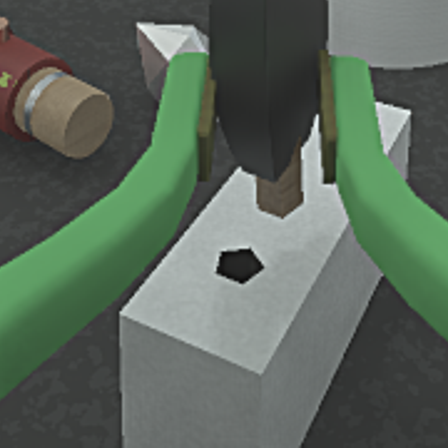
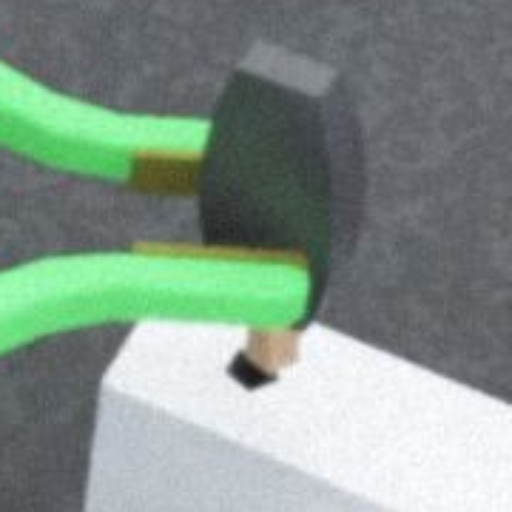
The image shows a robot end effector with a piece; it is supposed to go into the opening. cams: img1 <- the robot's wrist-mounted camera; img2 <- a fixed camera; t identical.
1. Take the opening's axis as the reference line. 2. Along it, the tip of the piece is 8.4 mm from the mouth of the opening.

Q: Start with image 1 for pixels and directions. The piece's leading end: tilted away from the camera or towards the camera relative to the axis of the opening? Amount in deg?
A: 5° away

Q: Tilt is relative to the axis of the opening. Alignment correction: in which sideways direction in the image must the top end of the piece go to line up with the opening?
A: Right

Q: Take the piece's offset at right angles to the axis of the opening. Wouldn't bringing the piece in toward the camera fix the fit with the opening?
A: Yes

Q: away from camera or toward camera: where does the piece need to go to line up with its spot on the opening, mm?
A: toward camera, 1 mm
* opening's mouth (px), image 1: (239, 264)
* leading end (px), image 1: (279, 201)
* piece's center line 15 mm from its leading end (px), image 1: (274, 97)
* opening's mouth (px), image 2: (253, 369)
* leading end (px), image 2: (273, 354)
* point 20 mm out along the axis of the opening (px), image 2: (276, 242)
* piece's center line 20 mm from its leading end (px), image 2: (280, 212)
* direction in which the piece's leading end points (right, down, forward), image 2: [0.02, 0.72, 0.69]
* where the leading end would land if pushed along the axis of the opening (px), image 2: (263, 406)
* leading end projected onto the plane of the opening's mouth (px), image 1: (277, 259)

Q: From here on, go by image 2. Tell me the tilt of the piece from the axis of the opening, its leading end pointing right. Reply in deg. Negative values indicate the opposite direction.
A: 5
